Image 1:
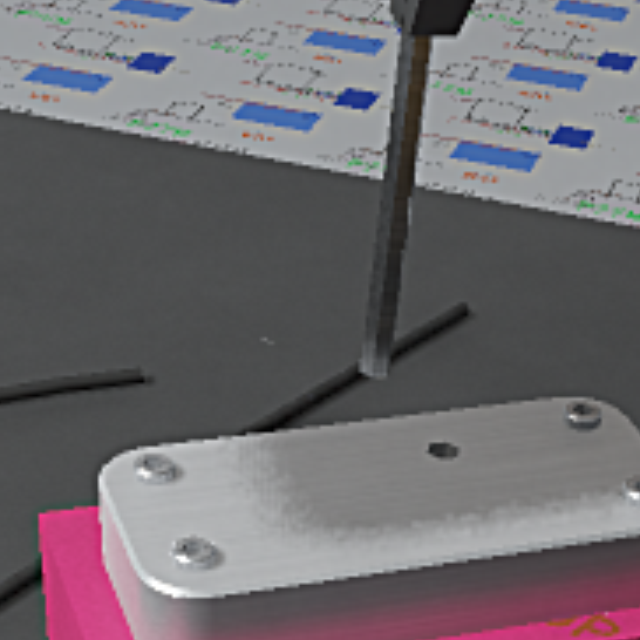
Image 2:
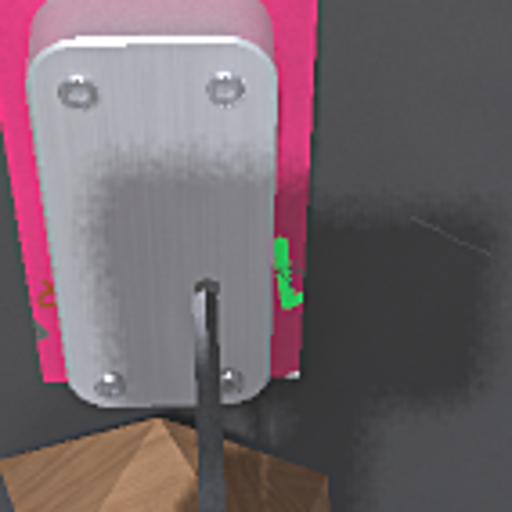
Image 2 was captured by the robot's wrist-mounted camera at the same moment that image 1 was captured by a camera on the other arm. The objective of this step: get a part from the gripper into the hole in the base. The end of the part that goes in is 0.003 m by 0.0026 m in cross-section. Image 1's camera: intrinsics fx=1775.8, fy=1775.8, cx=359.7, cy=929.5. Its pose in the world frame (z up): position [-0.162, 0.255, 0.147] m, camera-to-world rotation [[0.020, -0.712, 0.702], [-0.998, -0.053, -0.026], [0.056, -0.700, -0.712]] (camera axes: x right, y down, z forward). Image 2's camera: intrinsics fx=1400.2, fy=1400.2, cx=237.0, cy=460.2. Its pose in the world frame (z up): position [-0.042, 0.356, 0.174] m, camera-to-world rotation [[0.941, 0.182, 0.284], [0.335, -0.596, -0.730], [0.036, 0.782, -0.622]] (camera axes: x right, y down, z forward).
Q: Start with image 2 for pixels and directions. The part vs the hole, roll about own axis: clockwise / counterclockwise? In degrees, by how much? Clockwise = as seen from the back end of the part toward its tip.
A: Can't tell exactly from this view: somewhere between 22° clockwise and 12° counterclockwise. A closer look or another angle would help.

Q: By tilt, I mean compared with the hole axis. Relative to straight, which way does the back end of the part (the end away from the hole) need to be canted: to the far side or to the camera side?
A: Camera side

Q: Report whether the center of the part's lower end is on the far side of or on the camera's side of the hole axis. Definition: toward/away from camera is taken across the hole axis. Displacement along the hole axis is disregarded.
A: Camera's side

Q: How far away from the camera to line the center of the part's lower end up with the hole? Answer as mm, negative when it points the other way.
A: 8.1
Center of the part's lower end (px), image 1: [374, 372]
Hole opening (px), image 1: [443, 450]
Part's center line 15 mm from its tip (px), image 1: [394, 217]
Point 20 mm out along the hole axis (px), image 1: [463, 259]
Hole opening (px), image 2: [207, 288]
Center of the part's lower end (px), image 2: [205, 297]
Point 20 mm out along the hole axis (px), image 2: [211, 416]
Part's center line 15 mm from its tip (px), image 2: [208, 405]
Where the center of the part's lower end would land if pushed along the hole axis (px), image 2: [203, 238]
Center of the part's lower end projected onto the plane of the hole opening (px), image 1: [368, 461]

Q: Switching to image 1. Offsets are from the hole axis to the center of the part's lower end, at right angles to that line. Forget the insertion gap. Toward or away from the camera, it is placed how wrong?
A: Too much toward the camera

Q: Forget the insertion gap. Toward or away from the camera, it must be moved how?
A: Away from the camera

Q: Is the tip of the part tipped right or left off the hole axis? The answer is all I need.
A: Left
